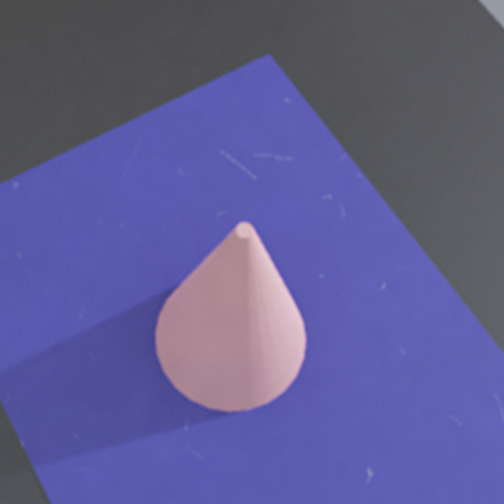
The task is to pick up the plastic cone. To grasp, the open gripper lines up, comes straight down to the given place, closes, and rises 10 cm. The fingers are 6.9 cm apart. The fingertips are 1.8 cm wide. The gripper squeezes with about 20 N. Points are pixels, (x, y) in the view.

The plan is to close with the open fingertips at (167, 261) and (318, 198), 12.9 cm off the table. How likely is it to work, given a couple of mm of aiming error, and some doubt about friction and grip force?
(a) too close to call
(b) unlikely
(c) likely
a
